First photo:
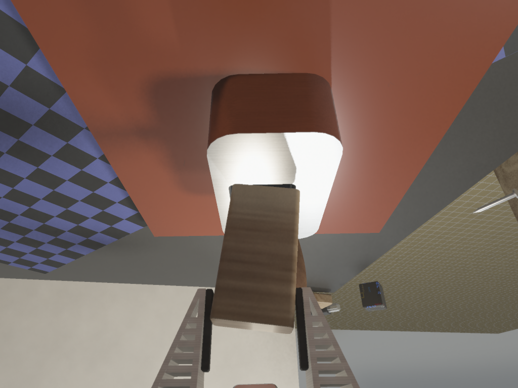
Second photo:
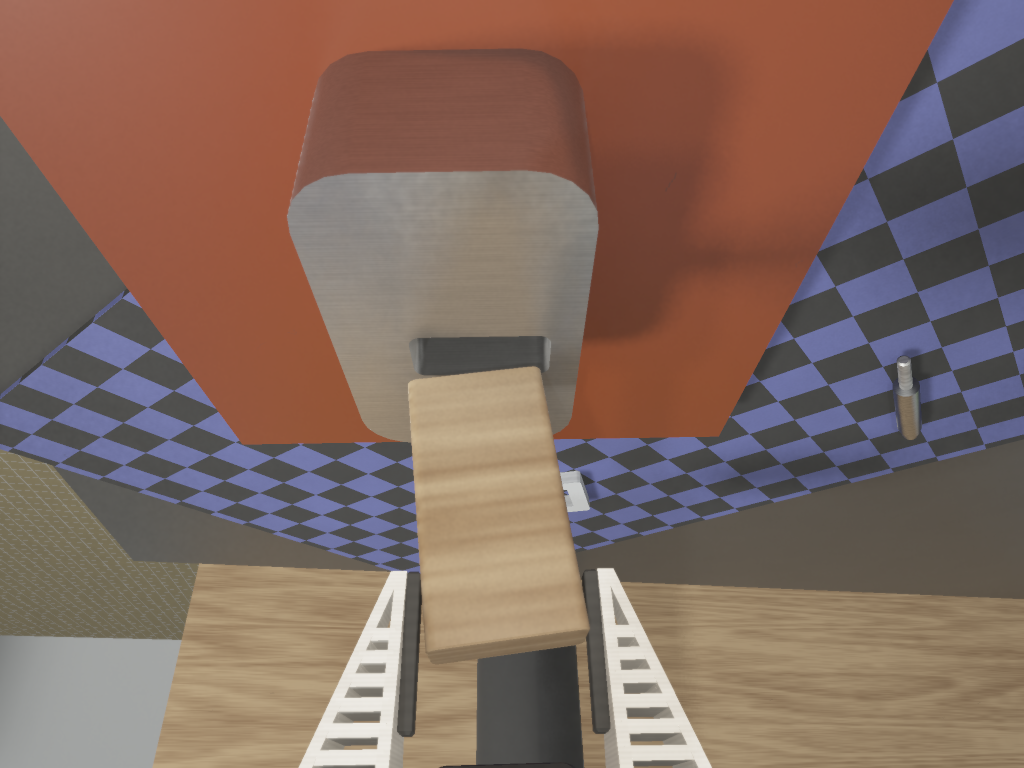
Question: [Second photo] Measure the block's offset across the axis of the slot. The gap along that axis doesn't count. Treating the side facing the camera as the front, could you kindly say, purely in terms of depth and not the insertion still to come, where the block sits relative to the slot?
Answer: Behind it

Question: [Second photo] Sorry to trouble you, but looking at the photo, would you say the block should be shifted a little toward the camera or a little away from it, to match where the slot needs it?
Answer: toward

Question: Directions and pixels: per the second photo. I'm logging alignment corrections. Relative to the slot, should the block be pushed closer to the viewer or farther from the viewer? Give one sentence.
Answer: It should be pushed closer to the viewer.

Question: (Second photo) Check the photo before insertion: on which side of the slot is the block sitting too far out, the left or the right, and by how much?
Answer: The left, 1.1 mm

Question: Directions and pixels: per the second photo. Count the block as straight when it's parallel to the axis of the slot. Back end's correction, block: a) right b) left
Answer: b

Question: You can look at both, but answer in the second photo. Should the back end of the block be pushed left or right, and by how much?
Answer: Left, 7°
